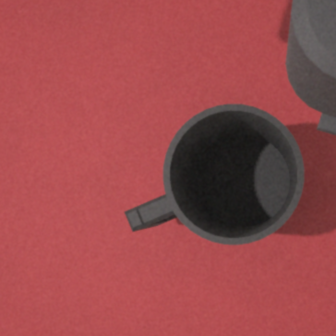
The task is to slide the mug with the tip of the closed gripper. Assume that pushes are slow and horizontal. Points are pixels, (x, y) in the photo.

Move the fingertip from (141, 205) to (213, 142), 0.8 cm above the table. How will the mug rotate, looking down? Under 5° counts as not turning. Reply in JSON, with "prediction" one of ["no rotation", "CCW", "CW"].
{"prediction": "CW"}
